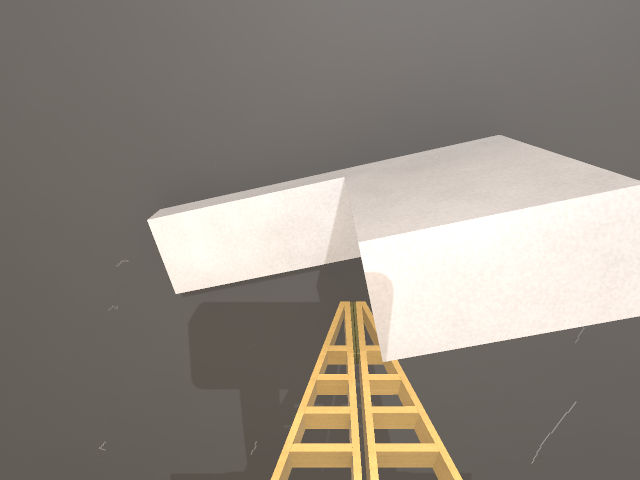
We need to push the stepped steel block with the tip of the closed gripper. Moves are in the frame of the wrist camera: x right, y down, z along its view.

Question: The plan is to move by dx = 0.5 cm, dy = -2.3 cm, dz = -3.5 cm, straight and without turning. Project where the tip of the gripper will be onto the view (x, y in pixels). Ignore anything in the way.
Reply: (380, 247)

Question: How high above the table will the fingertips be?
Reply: 3.2 cm

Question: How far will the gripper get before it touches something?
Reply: About 2.5 cm

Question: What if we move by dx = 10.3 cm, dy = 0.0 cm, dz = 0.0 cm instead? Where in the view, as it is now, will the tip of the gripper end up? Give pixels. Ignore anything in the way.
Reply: (632, 307)

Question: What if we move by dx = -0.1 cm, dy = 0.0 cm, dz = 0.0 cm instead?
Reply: (349, 307)

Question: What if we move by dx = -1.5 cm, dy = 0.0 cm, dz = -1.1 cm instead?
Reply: (311, 312)
